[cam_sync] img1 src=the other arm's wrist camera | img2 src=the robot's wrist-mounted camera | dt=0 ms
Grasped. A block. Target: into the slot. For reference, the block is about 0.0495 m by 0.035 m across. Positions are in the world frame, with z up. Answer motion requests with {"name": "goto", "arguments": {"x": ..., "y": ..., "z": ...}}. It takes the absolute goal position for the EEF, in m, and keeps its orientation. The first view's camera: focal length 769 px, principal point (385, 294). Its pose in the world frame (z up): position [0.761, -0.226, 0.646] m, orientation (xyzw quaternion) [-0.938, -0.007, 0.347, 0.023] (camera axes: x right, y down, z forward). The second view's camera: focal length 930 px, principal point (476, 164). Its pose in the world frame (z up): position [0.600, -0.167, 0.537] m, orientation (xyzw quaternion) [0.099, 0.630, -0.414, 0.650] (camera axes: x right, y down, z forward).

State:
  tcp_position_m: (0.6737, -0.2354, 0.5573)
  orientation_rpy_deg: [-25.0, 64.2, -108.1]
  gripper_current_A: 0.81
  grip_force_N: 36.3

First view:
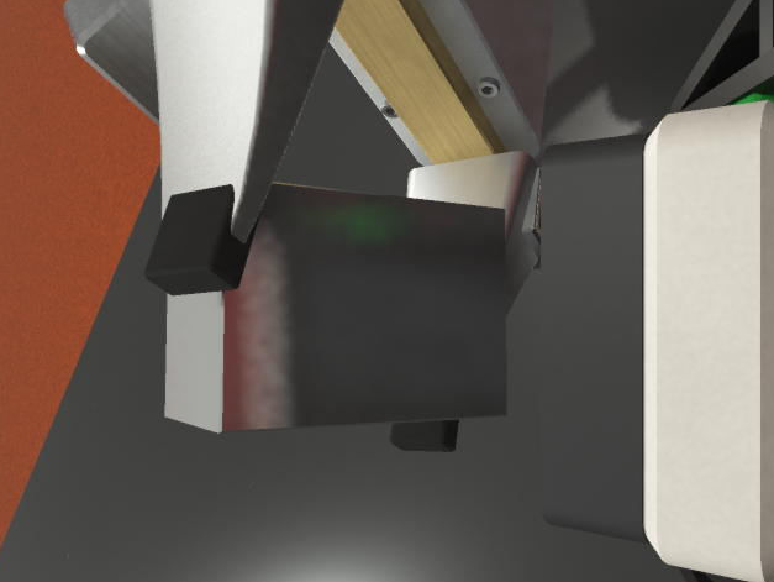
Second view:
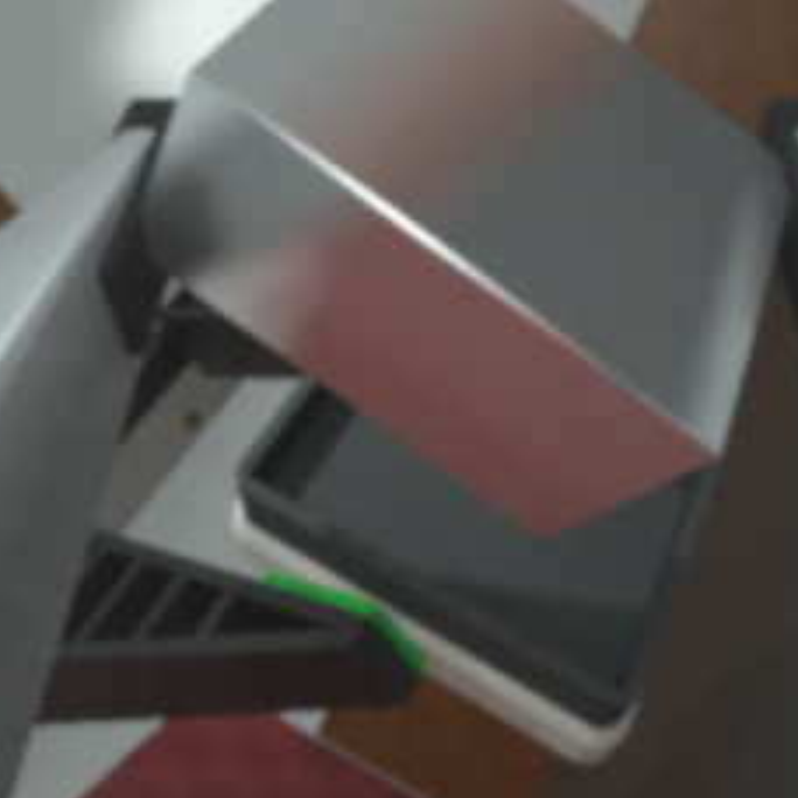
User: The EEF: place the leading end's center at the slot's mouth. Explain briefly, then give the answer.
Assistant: Now at (0.6737, -0.2354, 0.5573)
Move by (0.0341, -0.0018, -0.0141)
x: 0.6737 + 0.0341 = 0.7078
y: -0.2354 - 0.0018 = -0.2372
z: 0.5573 - 0.0141 = 0.5432
=> {"name": "goto", "arguments": {"x": 0.7078, "y": -0.2372, "z": 0.5432}}
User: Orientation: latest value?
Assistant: [-25.0, 64.2, -108.1]
